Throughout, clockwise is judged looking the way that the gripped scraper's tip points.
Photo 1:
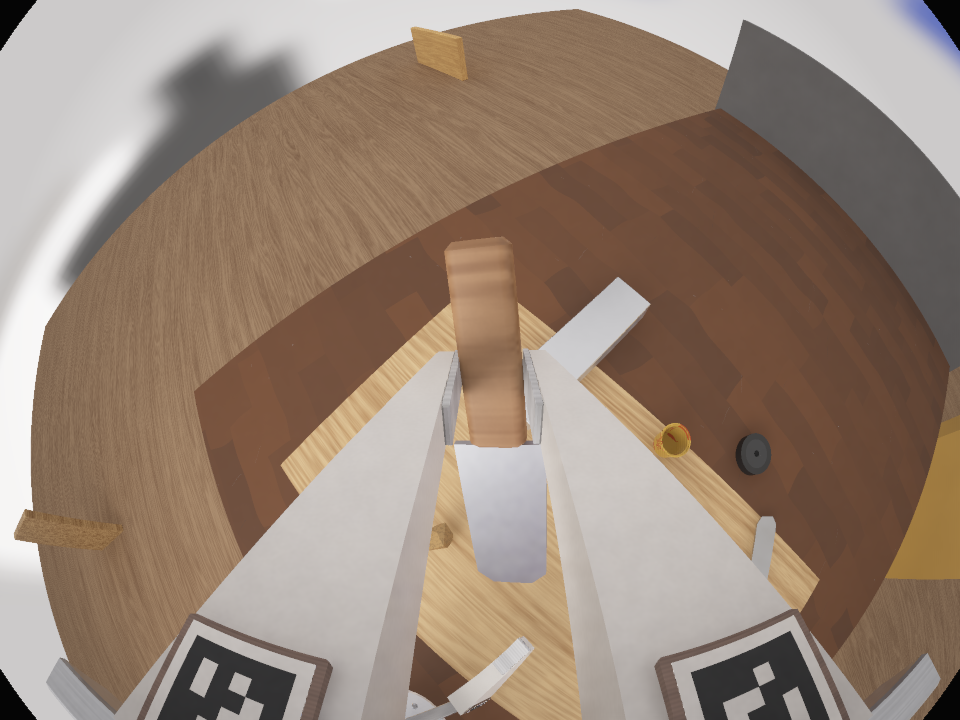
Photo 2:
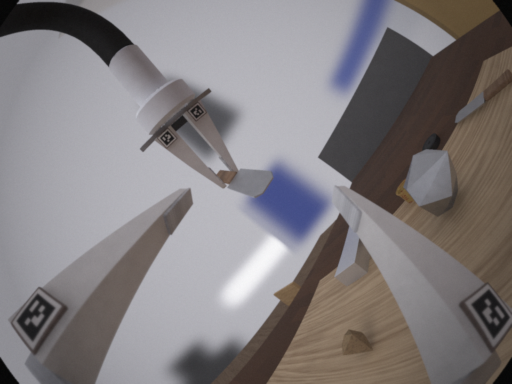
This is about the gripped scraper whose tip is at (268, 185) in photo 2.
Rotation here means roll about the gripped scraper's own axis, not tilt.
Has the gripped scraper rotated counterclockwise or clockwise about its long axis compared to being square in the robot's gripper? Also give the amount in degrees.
clockwise, 9 degrees

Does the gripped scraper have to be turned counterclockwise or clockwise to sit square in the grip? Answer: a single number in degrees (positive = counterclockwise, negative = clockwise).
9
